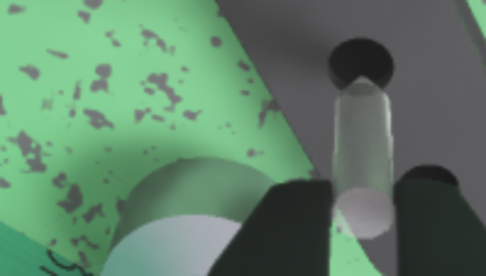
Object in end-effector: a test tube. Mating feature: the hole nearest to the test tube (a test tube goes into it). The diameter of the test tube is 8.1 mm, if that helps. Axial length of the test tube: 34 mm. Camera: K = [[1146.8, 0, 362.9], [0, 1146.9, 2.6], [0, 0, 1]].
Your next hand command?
It's lined up and straight, so slide it straight in.
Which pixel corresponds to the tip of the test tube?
[362, 82]
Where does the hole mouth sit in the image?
[360, 67]
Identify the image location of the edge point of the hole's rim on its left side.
[327, 67]
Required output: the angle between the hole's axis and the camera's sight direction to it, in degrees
29°
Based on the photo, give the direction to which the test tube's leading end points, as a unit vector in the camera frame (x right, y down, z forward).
[0.00, -0.43, 0.90]
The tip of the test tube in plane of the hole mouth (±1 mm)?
No
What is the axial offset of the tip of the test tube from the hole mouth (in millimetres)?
3.4 mm
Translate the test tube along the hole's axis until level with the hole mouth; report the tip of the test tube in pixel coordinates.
[362, 71]
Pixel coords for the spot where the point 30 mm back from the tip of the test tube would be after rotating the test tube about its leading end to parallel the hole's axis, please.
[362, 196]
